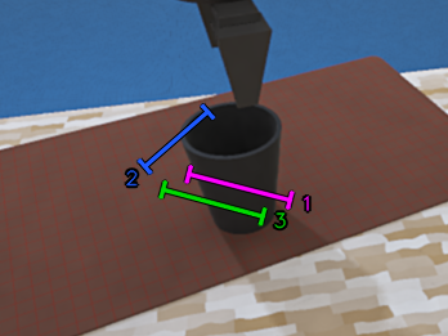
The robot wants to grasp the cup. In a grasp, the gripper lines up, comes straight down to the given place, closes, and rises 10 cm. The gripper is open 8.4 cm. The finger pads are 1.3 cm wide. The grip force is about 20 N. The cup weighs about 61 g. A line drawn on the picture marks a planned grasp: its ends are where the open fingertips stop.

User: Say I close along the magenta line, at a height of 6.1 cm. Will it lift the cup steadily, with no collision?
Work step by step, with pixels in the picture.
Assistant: Open fingertips: (188, 174) and (290, 200)
Way in: a finger hits the cup at (182, 142).
Answer: No.
